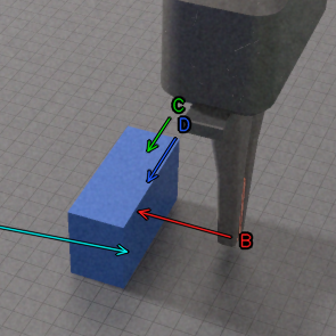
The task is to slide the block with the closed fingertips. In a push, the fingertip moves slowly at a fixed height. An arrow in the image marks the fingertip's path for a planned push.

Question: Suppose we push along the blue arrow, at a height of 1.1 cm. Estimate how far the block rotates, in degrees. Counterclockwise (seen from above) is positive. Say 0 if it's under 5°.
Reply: 0
